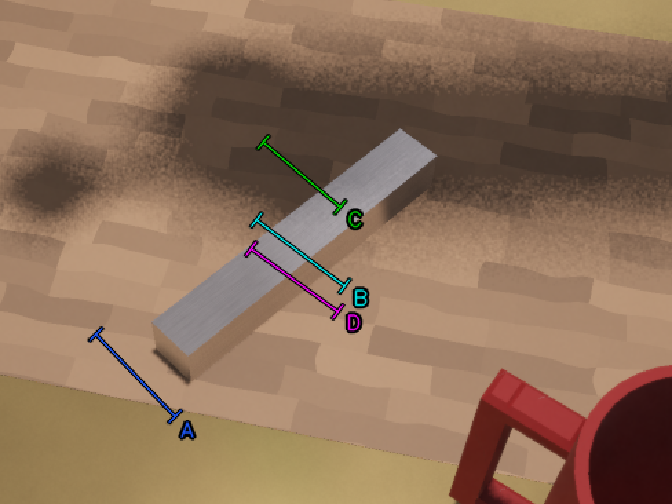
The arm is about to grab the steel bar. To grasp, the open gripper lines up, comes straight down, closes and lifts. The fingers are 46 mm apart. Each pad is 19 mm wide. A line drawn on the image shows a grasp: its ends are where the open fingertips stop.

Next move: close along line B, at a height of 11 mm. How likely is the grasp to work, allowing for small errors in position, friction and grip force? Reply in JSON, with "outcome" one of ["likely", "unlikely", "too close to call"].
{"outcome": "likely"}
